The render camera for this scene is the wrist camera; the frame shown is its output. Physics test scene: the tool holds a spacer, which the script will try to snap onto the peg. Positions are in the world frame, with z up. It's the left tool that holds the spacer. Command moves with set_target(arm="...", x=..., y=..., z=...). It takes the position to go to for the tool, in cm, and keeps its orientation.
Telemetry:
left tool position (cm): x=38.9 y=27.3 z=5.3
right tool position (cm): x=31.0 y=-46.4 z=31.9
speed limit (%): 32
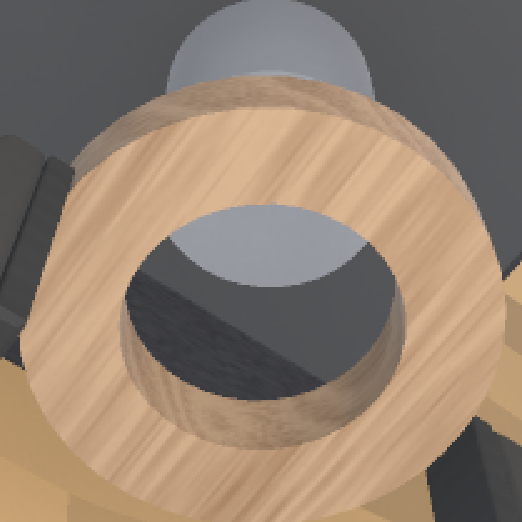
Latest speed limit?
32%
